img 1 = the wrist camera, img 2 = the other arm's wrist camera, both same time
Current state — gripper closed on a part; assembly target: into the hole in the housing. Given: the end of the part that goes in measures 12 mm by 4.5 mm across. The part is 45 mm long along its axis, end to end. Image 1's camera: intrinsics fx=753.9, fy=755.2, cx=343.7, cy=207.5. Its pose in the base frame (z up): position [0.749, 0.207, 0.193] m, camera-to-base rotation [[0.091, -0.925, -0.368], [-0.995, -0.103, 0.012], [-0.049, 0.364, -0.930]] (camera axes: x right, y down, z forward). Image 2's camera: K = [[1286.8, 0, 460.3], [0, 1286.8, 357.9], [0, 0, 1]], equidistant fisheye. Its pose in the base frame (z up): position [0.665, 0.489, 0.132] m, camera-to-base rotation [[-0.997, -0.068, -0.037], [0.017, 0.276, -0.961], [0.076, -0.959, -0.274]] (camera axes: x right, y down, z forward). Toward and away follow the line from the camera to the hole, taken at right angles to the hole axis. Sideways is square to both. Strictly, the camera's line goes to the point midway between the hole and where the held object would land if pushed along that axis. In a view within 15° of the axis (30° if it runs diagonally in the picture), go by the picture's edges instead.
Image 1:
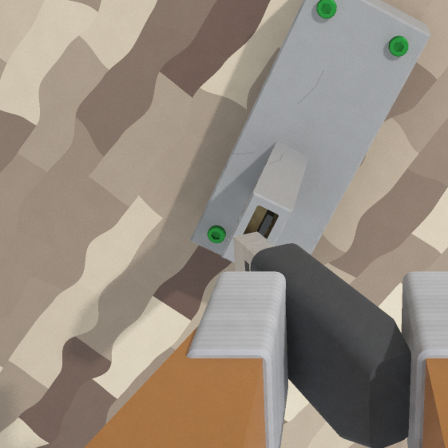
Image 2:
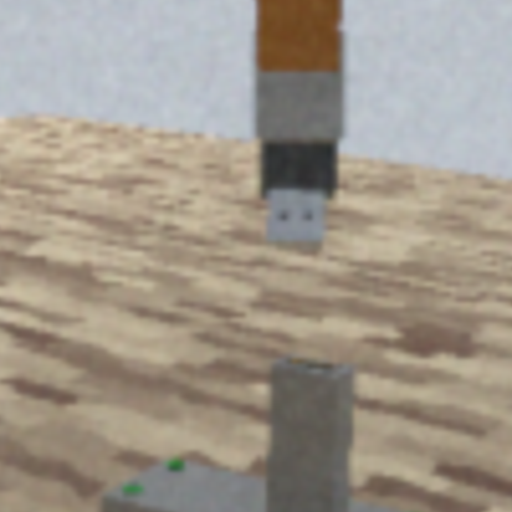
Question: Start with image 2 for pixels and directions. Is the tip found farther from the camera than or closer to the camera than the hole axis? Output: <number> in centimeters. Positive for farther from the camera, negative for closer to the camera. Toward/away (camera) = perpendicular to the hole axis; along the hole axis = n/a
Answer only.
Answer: 0.3
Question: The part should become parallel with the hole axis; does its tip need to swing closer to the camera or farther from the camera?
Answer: farther
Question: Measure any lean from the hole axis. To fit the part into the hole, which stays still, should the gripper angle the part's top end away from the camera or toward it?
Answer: Angle the top end 32.6 degrees toward the camera.
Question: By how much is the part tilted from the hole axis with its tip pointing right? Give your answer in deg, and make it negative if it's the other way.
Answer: 0.9
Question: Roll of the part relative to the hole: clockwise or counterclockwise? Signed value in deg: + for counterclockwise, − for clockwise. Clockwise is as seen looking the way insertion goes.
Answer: 27.1
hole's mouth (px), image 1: [256, 234]
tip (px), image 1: [247, 266]
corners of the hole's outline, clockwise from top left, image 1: [257, 204], [279, 215], [254, 264], [233, 253]
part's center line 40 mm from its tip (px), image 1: [371, 382]
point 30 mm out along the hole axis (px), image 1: [227, 306]
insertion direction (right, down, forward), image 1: [0.05, -0.36, 0.93]
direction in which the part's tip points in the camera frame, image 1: [-0.50, -0.30, 0.81]
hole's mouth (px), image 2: [313, 364]
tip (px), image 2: [294, 246]
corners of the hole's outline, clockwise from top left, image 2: [282, 362], [293, 357], [344, 366], [334, 372]
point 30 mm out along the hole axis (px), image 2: [320, 226]
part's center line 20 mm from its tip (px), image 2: [298, 159]
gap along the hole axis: 2.5 cm
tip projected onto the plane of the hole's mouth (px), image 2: [289, 360]
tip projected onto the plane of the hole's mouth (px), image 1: [268, 211]
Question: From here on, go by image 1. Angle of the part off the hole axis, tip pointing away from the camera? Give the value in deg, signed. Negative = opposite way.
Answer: 14.3
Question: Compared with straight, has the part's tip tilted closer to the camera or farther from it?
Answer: Farther from the camera.
